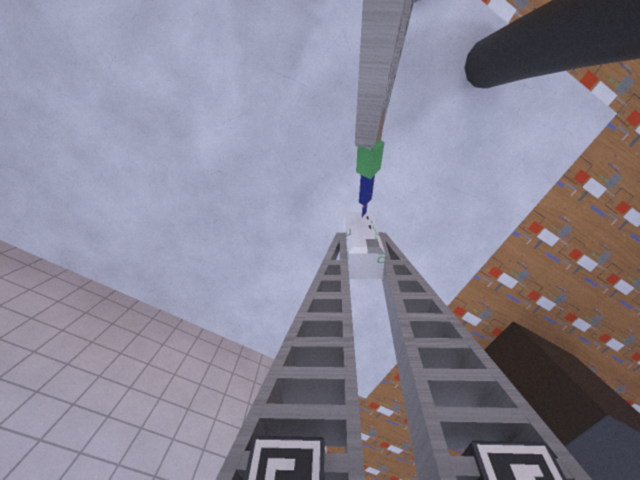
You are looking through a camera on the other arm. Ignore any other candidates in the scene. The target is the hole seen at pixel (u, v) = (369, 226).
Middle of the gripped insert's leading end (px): (363, 215)
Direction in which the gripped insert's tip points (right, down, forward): [0.05, 0.57, 0.82]
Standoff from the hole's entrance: 4.4 mm
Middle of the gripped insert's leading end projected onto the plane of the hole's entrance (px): (363, 223)
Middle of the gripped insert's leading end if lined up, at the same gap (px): (370, 219)
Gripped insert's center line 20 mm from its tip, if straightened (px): (365, 176)
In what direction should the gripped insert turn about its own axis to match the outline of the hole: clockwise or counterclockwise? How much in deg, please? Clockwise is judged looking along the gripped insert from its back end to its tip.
Unclear from this view: probably between 10.0 degrees counterclockwise and 66.0 degrees counterclockwise. I'd look again from closer, or from another side.
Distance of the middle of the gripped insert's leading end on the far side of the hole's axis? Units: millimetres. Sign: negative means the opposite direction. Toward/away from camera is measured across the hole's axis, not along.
4.2
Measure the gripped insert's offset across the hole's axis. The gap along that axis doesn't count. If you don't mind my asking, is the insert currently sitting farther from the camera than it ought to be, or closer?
farther
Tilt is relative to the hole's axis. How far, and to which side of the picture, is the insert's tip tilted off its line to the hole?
2.1° to the left
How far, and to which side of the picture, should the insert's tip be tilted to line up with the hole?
2.1° to the right
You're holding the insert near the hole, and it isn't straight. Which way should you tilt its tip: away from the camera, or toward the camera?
toward
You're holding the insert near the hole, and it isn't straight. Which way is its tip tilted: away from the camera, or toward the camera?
away
